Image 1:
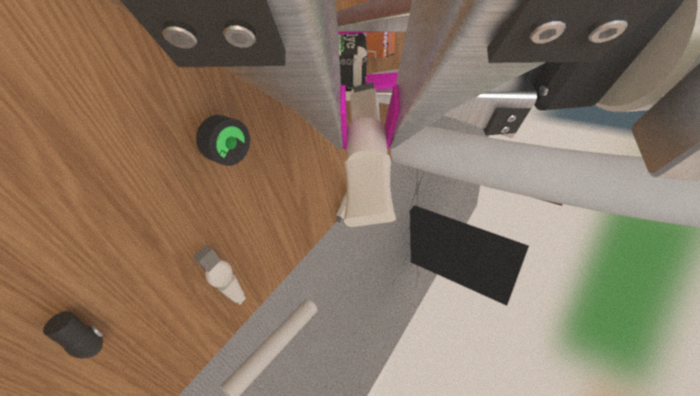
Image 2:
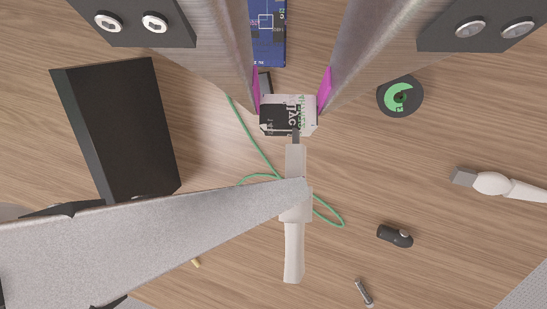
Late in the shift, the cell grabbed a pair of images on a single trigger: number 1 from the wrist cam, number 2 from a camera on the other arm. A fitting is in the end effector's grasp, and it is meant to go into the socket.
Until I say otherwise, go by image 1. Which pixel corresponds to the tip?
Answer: (364, 85)
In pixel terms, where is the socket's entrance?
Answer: (342, 89)
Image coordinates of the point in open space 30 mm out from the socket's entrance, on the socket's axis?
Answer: (342, 144)
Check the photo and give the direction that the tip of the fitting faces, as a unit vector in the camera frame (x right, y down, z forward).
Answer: [-0.01, -0.86, 0.50]
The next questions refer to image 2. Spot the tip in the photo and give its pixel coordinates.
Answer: (296, 129)
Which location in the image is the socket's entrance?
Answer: (298, 133)
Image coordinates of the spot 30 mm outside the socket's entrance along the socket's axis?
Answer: (297, 195)
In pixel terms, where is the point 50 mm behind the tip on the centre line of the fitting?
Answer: (295, 244)
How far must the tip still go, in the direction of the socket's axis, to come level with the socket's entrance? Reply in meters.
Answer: 0.0001 m
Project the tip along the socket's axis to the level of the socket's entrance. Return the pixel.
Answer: (296, 129)
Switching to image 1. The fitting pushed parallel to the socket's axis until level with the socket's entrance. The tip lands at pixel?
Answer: (364, 85)
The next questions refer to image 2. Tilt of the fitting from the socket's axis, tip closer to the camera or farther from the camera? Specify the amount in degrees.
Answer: 0°
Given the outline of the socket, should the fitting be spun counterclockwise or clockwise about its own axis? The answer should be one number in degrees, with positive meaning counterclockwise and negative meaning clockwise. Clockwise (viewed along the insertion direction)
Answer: -16
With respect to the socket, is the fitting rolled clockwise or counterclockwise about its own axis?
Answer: Counterclockwise
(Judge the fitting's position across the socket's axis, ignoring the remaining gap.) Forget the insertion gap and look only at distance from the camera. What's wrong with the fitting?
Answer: Too close to the camera.
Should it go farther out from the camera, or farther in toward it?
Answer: Farther out from the camera, 9.2 mm.
